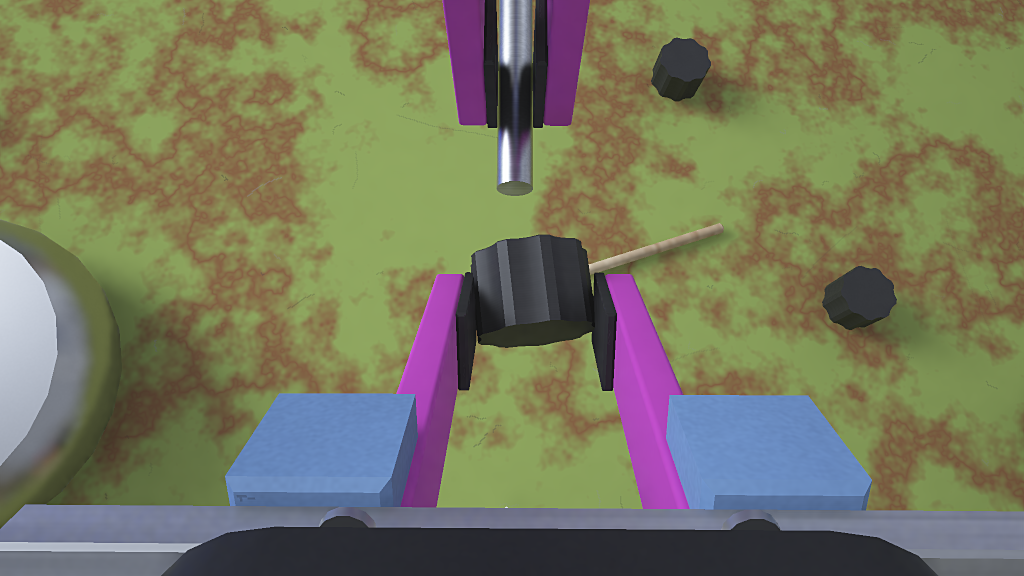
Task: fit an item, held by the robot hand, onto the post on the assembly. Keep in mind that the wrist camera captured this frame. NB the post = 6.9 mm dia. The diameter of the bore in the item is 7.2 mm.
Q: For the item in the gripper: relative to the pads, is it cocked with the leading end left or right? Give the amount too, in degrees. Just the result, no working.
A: 6 deg left
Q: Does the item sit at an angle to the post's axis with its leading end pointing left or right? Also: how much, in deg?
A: 6 deg left
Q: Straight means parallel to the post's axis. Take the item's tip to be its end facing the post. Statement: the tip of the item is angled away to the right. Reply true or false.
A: false
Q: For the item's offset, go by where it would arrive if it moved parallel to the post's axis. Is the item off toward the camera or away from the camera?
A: away from the camera
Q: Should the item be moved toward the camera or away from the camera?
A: toward the camera
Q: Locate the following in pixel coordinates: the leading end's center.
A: (527, 254)
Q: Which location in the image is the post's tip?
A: (514, 188)
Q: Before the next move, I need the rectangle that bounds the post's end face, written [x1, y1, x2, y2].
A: [496, 180, 532, 195]
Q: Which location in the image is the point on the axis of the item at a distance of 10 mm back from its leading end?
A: (533, 304)
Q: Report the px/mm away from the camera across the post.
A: 2.2
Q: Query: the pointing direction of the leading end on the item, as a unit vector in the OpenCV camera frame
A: [-0.11, -0.96, 0.27]
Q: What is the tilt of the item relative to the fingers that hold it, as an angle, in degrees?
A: 54
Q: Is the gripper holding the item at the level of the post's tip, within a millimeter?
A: No
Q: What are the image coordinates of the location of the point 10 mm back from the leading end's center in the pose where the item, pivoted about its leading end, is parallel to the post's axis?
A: (527, 304)
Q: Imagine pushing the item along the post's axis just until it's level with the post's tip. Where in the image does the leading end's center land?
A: (527, 205)
